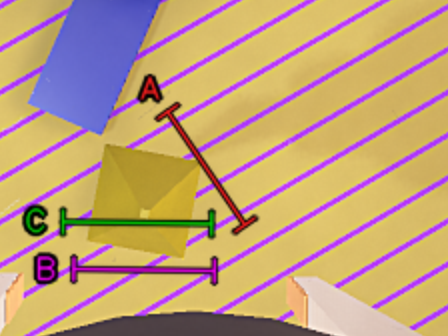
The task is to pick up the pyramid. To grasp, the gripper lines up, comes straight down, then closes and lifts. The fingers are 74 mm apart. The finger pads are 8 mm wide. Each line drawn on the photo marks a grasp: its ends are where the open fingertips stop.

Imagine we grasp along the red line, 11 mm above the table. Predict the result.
The fingers miss it, and close on air.
